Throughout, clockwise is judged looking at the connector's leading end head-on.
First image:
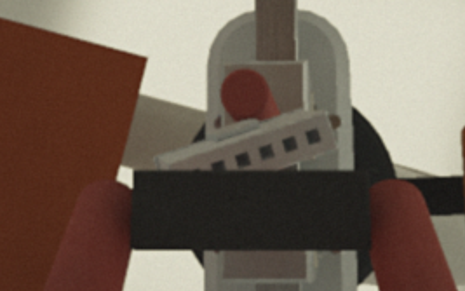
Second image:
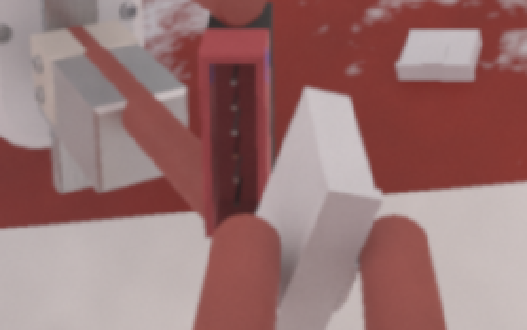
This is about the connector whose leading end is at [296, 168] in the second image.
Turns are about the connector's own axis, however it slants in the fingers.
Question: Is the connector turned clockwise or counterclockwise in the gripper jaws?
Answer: Counterclockwise
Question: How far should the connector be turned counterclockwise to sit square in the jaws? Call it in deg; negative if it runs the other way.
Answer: -19
